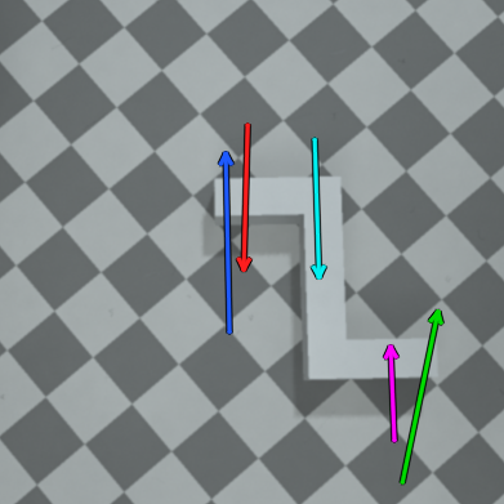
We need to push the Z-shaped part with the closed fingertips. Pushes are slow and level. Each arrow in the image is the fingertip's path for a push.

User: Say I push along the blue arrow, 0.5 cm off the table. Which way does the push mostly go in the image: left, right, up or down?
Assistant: up

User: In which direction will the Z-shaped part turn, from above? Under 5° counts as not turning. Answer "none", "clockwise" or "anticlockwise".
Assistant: clockwise
